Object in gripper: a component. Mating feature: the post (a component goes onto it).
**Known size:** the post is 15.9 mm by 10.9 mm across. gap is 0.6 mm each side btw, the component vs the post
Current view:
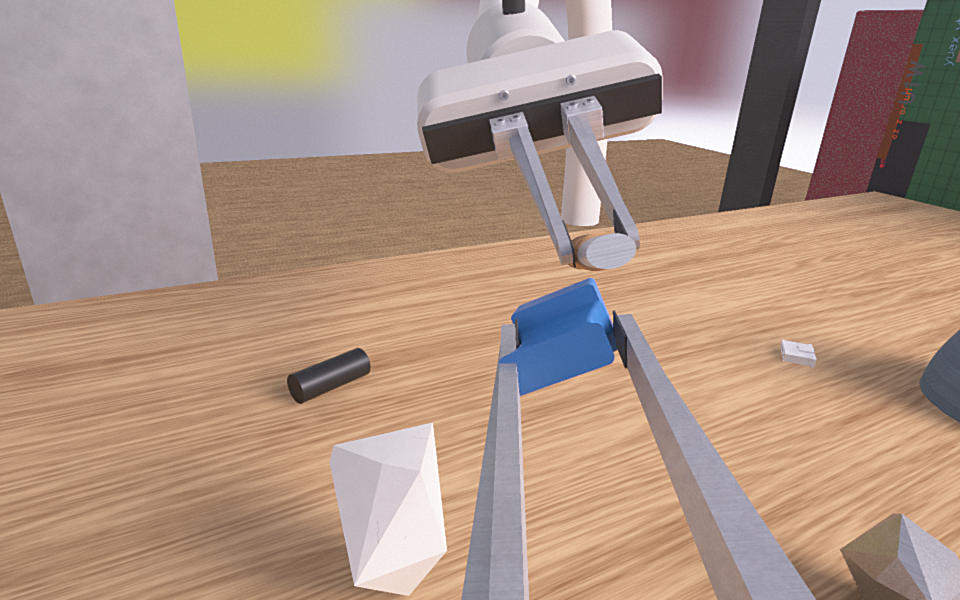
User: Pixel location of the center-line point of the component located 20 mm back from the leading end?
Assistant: (562, 337)
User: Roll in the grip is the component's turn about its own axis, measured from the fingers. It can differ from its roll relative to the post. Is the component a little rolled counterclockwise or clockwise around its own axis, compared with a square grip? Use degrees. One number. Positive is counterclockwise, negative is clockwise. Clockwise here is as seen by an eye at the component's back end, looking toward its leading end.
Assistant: 18
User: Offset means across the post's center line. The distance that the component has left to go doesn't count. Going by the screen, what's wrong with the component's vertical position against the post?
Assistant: It's low
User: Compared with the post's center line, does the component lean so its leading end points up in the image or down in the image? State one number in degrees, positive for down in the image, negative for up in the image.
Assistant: -6
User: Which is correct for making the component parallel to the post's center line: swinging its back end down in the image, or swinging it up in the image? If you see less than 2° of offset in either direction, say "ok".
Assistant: Up
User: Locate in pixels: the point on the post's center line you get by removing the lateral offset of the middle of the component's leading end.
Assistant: (613, 251)
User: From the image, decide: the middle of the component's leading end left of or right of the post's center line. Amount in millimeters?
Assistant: 14 mm left
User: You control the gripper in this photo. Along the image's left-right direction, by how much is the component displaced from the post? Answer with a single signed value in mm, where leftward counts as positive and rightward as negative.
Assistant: +14 mm
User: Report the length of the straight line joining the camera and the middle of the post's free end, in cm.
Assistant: 18.9 cm
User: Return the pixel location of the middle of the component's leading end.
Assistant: (566, 322)
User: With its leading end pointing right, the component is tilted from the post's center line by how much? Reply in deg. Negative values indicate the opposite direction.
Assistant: 10
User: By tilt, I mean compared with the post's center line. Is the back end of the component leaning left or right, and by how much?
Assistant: Left, 10°
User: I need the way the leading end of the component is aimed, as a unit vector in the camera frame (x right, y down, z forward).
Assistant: [0.20, -0.17, 0.96]
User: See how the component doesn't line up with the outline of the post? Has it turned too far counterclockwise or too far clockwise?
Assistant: counterclockwise
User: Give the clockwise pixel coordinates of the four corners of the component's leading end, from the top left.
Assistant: (515, 306), (593, 276), (619, 338), (541, 366)
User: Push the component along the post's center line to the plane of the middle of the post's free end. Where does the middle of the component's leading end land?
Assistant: (565, 320)
